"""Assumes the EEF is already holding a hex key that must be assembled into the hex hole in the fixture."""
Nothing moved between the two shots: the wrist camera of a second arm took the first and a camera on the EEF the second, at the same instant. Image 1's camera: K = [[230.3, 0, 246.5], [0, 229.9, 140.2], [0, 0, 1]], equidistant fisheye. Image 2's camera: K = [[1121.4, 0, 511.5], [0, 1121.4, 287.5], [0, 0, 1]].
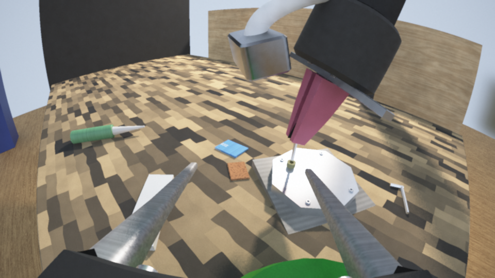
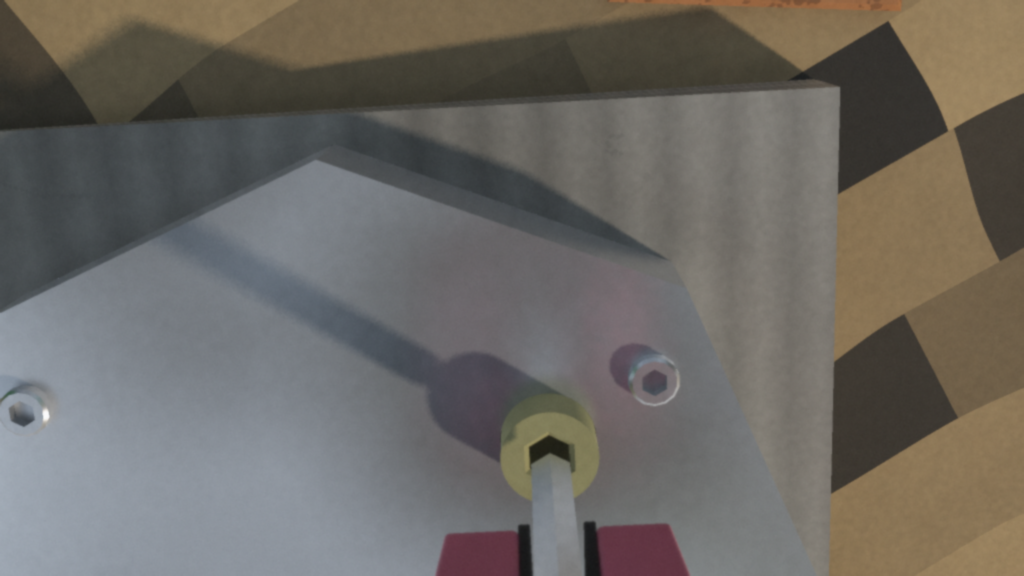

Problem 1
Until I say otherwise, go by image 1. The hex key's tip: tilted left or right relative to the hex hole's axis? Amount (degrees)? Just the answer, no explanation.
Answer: Left, 0.1°
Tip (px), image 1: [292, 159]
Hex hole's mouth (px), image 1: [291, 162]
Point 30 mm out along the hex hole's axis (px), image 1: [297, 135]
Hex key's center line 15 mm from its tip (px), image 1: [294, 146]
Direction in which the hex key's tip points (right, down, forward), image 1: [-0.06, 0.82, 0.56]
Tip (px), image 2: [550, 472]
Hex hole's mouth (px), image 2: [549, 458]
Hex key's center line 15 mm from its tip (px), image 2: [557, 561]
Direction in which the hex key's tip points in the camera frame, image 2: [0.00, -0.26, 0.97]
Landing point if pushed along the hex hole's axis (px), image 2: [549, 458]
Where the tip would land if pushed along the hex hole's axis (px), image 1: [291, 162]
